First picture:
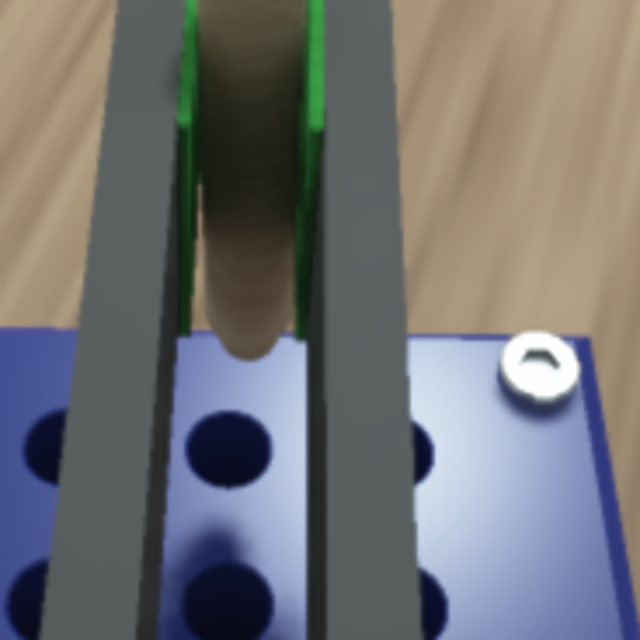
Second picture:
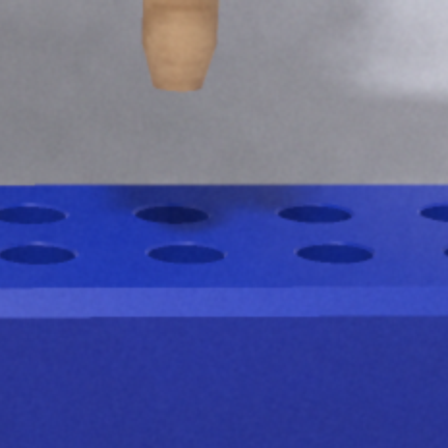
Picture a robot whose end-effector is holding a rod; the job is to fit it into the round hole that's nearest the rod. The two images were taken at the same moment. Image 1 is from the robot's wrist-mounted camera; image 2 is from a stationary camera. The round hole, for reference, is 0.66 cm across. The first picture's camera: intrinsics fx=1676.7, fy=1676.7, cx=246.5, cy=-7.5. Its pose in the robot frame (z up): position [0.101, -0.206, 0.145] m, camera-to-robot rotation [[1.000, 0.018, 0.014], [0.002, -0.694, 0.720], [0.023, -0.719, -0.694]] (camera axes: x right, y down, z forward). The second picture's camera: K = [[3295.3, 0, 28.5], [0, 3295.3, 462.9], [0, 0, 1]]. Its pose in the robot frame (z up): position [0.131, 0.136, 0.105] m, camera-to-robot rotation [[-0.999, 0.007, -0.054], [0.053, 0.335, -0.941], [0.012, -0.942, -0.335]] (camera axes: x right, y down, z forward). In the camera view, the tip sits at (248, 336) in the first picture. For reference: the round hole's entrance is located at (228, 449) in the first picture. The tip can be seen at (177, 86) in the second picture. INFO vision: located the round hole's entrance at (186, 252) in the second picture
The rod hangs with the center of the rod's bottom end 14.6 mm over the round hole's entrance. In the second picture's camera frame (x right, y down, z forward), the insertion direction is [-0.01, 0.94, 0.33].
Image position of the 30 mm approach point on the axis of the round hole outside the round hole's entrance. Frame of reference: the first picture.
(235, 210)
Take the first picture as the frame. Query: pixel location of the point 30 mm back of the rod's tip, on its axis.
(250, 68)
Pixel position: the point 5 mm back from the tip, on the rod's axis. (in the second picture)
(179, 27)
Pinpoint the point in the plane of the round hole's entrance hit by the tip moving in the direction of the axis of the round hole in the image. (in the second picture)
(172, 254)
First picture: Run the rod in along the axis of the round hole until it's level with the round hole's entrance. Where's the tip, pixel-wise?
(244, 443)
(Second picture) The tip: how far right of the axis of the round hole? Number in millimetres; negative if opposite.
-1.1
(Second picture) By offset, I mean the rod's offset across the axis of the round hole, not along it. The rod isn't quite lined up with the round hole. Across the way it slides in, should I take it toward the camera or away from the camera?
away
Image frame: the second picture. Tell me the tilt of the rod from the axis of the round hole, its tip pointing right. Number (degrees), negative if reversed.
-1
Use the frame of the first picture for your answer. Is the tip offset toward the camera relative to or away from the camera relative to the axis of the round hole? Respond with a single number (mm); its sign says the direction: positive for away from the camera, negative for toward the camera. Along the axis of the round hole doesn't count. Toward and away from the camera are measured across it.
0.6
